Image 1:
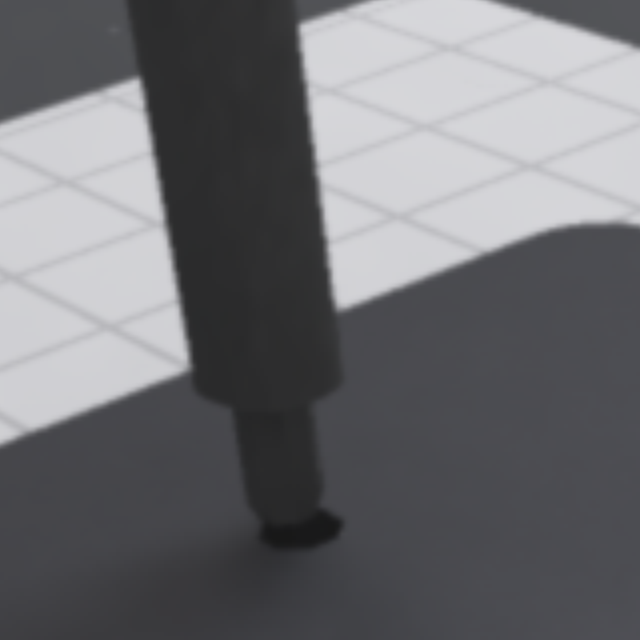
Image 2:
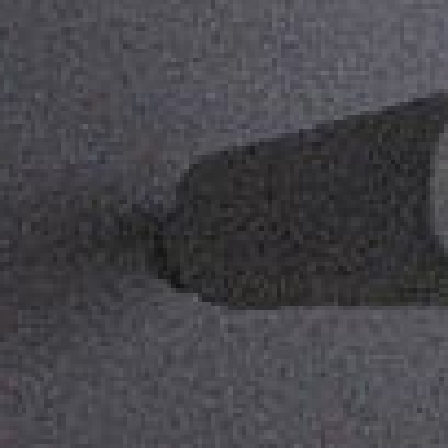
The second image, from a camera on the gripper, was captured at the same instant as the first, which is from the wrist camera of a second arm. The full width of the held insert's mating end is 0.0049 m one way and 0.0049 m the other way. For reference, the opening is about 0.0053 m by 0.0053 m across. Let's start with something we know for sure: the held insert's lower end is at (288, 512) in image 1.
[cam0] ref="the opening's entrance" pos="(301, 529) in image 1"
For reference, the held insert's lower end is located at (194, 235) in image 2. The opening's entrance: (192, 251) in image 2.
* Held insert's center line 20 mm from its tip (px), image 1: (243, 219)
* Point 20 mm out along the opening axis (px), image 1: (268, 241)
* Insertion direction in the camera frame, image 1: [0.09, 0.86, 0.51]
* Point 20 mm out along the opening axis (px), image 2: (291, 263)
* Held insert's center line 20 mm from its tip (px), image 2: (295, 221)
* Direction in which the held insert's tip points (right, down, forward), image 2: [-0.53, 0.07, 0.85]
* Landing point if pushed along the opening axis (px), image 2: (190, 235)
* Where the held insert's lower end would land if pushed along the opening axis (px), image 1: (289, 523)
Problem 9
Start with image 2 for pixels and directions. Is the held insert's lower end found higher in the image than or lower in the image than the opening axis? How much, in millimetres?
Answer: 1.1 mm higher
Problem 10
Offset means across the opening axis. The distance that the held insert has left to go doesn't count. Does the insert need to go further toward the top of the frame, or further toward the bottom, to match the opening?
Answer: Further toward the bottom
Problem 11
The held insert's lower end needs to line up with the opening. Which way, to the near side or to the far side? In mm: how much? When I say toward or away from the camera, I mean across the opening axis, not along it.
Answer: 0.2 mm to the far side
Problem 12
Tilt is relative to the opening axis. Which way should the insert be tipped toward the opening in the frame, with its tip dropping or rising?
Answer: rising
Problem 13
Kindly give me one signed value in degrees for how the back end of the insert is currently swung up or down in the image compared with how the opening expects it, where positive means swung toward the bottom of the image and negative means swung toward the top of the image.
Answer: -4°
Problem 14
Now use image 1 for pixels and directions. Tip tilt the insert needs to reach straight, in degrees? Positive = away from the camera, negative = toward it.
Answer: +4°
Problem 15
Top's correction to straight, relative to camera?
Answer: 4° toward the camera.
